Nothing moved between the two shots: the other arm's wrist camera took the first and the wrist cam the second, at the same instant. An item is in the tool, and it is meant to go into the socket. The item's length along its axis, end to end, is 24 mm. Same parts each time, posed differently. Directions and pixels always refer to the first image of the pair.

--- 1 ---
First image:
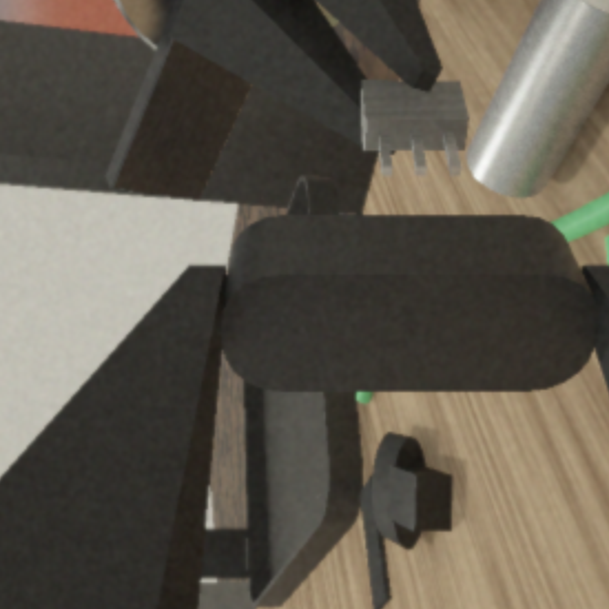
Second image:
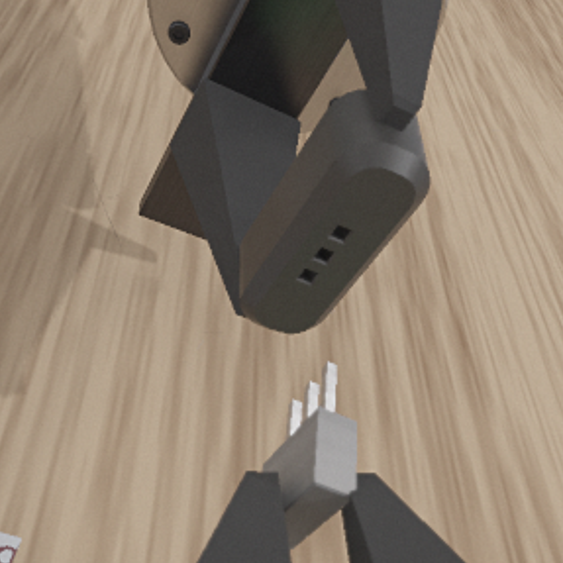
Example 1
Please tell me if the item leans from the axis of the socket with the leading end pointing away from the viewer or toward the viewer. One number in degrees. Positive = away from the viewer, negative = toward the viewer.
+6
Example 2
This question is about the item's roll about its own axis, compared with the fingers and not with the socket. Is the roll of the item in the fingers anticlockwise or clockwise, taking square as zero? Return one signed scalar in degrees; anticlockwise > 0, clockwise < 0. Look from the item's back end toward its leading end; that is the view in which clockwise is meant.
-25
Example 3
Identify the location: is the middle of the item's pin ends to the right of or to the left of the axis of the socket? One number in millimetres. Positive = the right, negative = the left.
+5.6
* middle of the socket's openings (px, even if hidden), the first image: (395, 253)
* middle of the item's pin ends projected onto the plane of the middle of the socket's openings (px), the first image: (440, 251)
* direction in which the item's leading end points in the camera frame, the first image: [-0.01, 0.60, -0.80]

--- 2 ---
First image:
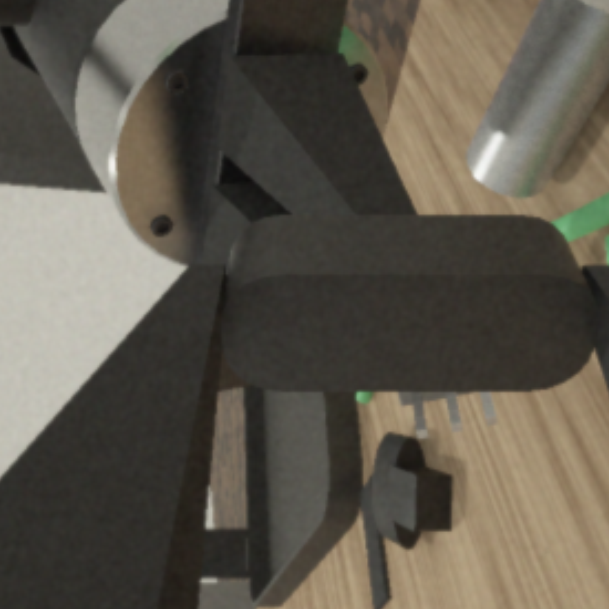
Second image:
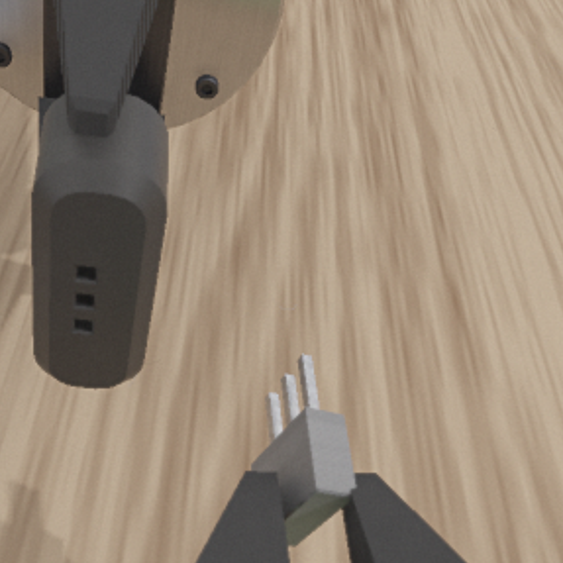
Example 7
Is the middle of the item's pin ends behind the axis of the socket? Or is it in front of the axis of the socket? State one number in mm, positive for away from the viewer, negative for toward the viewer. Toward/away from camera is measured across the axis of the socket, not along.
+31.7
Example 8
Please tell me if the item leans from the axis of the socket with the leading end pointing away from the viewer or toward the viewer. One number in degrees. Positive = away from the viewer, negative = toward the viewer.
-3
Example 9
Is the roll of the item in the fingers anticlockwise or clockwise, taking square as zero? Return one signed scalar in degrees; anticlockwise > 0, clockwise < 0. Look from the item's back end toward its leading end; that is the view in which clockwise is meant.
-24
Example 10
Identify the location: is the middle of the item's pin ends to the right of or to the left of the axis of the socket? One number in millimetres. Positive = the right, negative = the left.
+3.7
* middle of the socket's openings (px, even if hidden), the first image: (395, 253)
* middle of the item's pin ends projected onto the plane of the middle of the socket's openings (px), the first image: (457, 433)
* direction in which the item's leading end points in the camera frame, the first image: [-0.03, 0.47, -0.88]

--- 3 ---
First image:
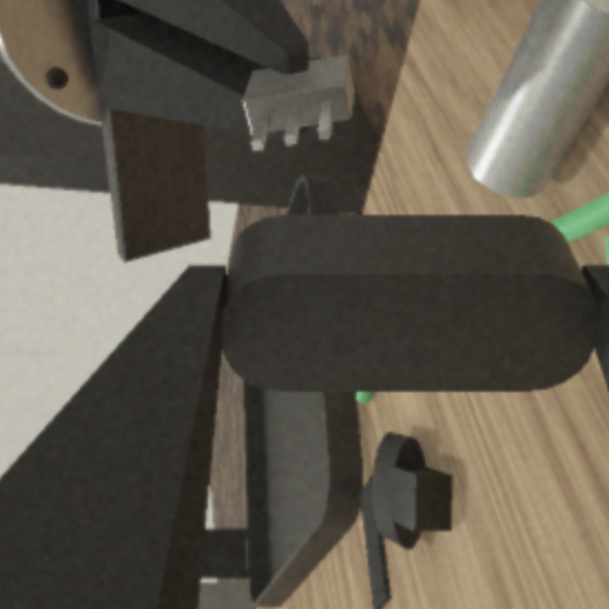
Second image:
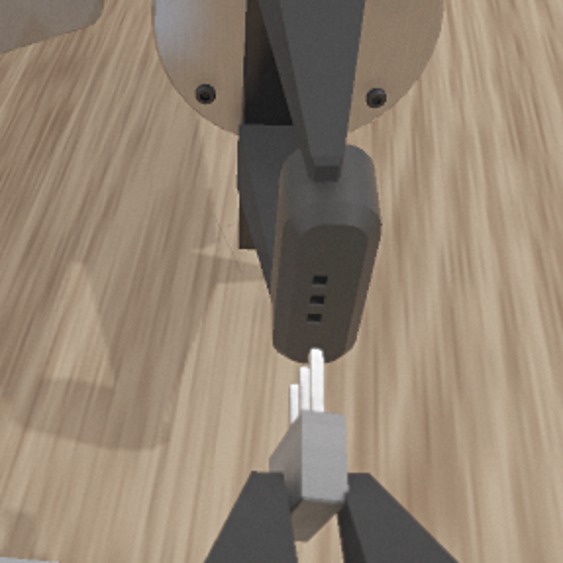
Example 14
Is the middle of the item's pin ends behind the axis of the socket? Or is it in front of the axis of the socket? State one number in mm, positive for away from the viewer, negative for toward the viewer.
-5.7
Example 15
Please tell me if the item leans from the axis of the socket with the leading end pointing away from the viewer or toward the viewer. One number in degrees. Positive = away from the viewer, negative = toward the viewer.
+1
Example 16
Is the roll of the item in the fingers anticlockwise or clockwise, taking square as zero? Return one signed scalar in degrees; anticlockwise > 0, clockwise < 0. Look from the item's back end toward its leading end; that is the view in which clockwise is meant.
-12
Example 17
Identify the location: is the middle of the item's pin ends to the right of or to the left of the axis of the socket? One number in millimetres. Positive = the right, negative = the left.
-13.3
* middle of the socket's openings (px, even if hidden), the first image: (395, 253)
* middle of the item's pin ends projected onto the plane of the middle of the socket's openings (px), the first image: (287, 222)
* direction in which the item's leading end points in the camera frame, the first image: [-0.08, 0.53, -0.84]

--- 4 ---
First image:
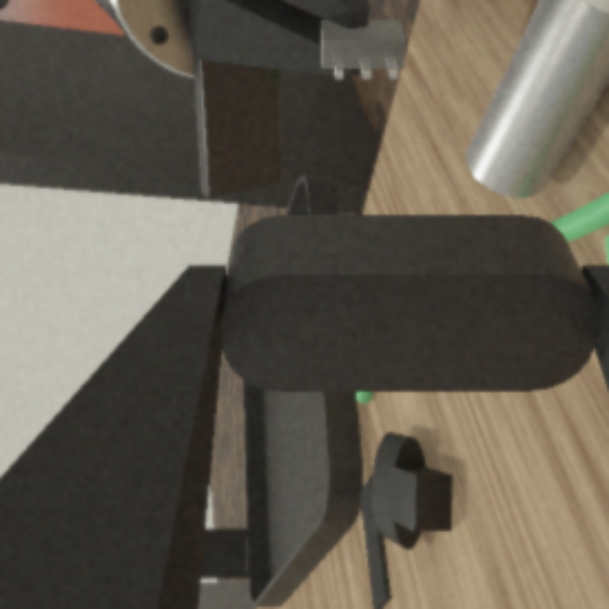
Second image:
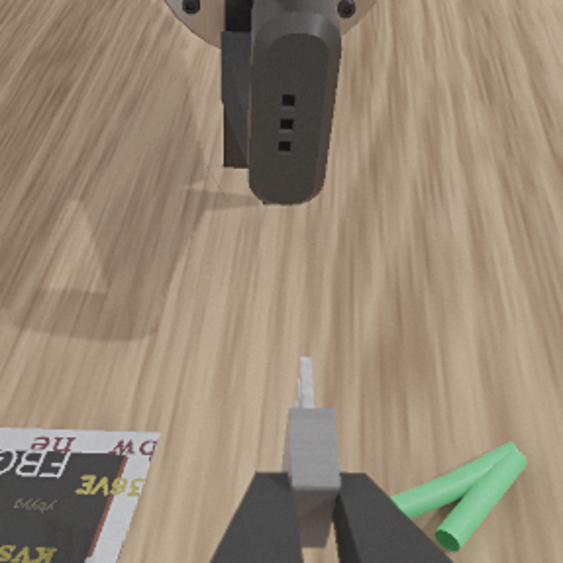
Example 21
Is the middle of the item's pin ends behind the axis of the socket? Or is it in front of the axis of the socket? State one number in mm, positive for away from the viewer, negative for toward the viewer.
0.0
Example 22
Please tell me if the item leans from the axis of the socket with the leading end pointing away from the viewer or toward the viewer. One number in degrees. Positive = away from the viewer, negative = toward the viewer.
0
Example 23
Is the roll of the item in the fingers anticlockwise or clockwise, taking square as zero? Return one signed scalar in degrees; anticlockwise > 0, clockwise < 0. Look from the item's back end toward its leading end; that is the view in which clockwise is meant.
0
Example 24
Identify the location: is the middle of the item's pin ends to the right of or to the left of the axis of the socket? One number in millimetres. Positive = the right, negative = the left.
0.0
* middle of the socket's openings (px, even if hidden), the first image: (395, 253)
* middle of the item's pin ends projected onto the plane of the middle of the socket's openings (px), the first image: (395, 253)
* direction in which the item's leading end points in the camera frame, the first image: [0.00, 0.51, -0.86]

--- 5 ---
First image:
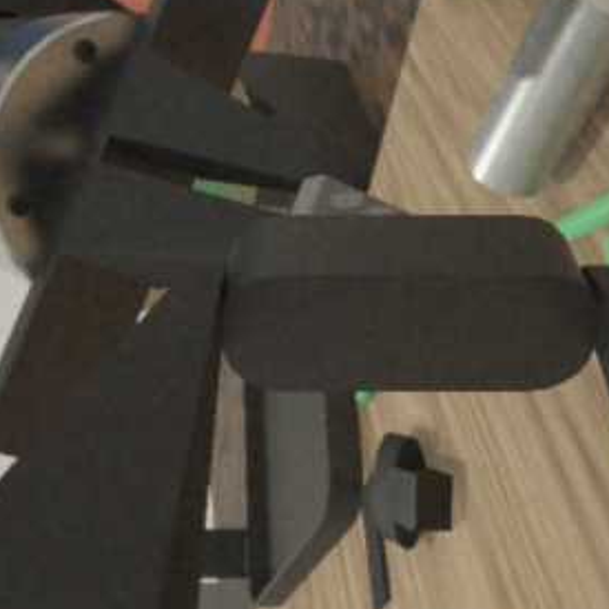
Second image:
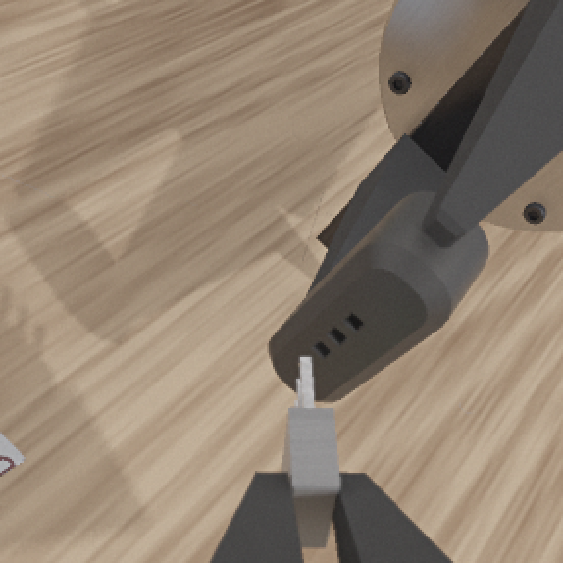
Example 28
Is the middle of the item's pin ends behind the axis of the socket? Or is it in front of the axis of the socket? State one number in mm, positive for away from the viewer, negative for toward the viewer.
+0.1
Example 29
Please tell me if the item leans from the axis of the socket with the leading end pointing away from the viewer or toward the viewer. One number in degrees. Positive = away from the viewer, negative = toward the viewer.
-28
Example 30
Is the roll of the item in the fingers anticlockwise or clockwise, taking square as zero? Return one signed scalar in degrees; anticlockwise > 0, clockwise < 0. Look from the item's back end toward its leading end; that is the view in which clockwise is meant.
0
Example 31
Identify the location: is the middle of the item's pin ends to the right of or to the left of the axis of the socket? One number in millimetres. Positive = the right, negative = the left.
0.0
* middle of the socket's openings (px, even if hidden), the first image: (395, 253)
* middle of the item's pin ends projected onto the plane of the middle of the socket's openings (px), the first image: (396, 254)
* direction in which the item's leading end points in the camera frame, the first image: [0.24, 0.01, -0.97]

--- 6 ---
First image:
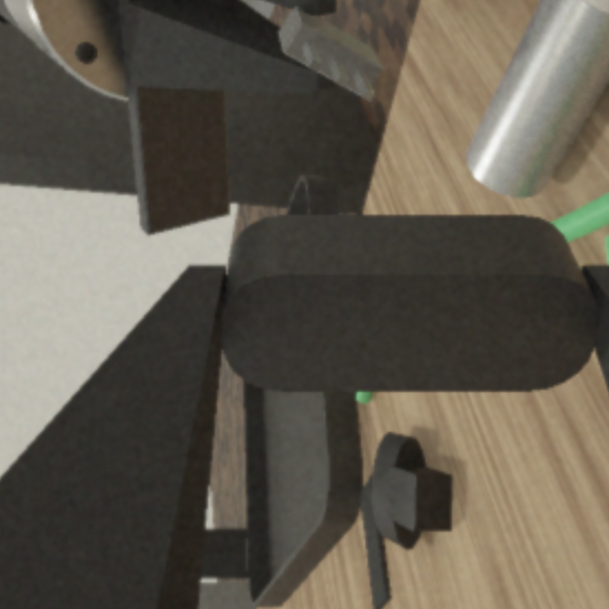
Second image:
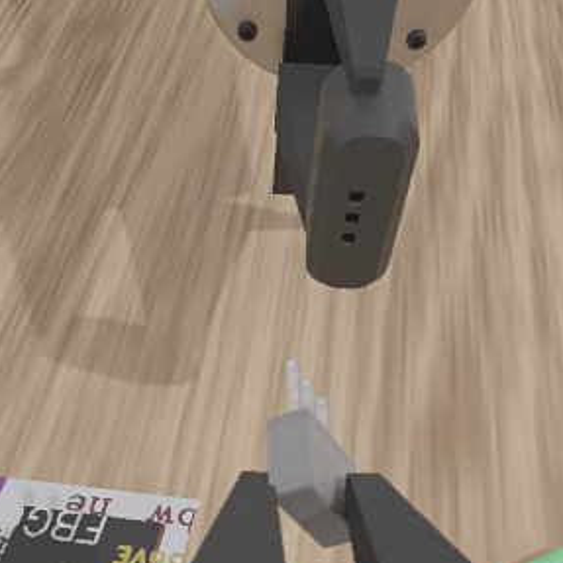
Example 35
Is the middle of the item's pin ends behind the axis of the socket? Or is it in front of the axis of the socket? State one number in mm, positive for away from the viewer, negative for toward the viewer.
-9.0
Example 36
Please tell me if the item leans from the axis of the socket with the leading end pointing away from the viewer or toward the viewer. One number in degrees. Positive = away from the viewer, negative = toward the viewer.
-2
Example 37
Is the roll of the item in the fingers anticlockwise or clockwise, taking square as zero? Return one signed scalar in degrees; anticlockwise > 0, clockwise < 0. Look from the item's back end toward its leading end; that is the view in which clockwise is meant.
+31
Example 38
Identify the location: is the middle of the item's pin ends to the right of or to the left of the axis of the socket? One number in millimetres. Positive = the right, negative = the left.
-4.3
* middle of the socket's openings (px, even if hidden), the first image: (395, 253)
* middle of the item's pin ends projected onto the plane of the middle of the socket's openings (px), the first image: (353, 196)
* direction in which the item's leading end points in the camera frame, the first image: [0.09, 0.47, -0.88]
